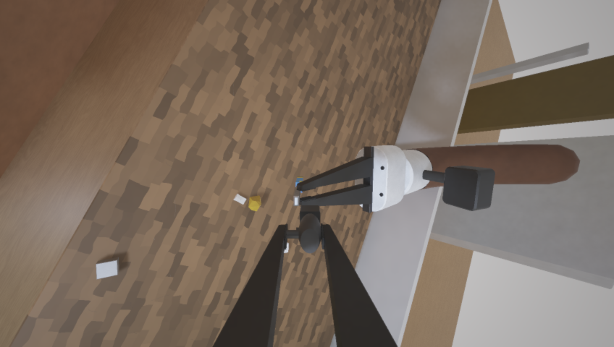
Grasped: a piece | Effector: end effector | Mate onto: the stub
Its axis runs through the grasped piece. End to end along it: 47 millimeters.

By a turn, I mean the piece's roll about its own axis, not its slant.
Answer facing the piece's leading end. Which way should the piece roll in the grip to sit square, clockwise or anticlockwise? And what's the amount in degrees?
0 degrees
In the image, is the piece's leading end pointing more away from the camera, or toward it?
Away
